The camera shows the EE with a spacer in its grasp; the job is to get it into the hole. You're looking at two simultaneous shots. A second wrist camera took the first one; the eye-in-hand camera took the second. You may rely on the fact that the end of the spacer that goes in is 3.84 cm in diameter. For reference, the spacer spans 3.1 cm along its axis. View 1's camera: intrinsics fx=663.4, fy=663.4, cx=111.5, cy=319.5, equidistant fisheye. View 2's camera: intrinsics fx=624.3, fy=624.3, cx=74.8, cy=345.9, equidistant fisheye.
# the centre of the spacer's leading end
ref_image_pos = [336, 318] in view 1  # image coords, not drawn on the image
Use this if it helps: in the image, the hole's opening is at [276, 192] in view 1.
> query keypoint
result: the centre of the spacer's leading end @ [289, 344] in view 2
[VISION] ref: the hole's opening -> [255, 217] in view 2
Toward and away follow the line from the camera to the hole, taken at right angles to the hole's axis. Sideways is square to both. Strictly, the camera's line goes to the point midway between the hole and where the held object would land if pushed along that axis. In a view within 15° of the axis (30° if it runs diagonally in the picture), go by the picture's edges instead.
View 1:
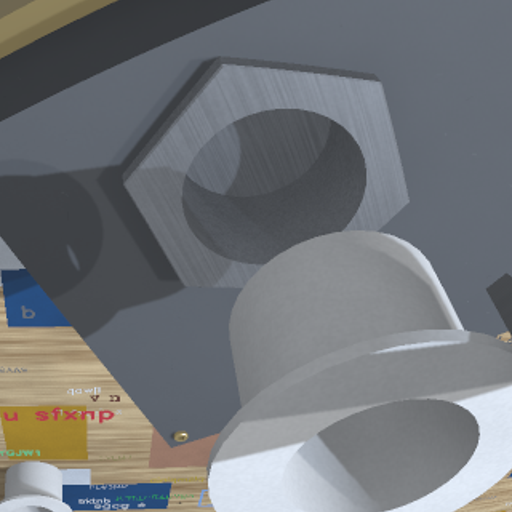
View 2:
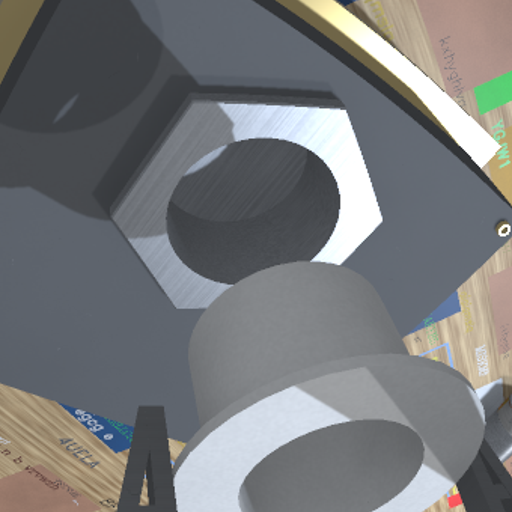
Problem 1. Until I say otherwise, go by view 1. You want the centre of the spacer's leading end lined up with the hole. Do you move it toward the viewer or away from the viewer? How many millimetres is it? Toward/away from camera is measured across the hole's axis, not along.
4 mm toward
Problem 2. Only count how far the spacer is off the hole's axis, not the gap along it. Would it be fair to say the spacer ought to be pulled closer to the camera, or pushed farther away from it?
pulled
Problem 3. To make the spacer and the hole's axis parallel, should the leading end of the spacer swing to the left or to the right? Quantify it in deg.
1° left
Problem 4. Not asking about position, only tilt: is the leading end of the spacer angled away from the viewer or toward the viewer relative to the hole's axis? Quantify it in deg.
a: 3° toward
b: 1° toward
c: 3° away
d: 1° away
c
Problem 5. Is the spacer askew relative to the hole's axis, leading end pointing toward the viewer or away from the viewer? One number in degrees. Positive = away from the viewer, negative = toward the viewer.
3
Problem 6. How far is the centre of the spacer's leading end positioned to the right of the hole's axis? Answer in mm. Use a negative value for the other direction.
2
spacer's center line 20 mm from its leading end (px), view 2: [317, 428]
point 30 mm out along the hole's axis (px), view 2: [288, 311]
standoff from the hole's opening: 34 mm
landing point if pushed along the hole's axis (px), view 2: [252, 233]
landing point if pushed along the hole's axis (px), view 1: [291, 202]
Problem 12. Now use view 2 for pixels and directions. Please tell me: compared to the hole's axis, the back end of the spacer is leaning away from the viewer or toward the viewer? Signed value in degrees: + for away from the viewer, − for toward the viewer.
-2
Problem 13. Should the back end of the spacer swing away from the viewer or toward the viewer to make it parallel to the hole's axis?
away
